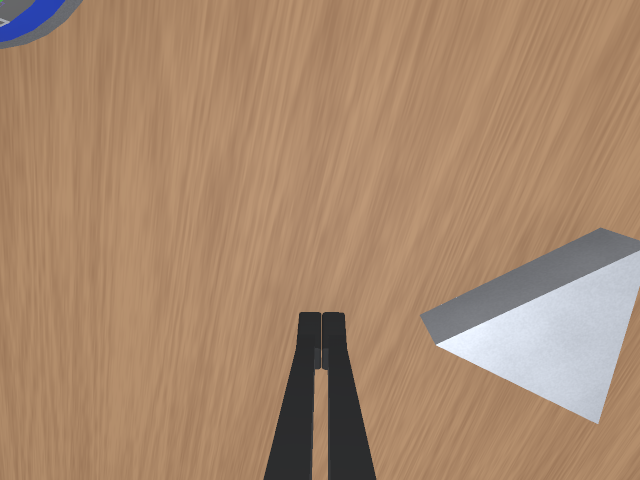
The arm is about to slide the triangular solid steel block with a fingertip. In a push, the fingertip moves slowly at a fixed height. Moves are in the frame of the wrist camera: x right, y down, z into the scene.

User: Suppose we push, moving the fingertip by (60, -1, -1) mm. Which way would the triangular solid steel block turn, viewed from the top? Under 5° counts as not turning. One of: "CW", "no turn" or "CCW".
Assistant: no turn
